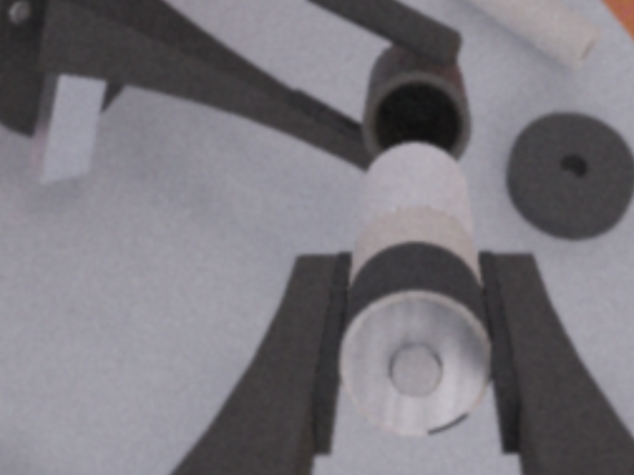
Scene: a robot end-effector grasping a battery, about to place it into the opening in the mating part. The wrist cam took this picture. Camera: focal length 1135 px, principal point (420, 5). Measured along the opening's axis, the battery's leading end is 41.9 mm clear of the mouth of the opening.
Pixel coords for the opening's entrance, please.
(416, 126)

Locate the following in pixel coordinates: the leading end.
(414, 193)

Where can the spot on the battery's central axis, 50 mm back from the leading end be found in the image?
(415, 366)

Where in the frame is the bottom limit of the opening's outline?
(416, 167)

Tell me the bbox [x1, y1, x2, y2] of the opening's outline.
[374, 84, 459, 167]

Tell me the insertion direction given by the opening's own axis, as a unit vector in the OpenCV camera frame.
[-0.01, -0.16, 0.99]

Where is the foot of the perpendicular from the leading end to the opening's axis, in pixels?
(418, 206)

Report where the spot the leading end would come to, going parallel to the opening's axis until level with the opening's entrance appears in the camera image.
(414, 116)

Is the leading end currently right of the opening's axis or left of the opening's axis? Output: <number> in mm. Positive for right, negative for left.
-0.4

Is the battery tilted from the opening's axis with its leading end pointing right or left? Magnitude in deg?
0°

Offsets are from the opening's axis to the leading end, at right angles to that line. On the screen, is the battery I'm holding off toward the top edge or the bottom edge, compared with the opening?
top

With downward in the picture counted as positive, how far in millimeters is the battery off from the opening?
-1.8 mm
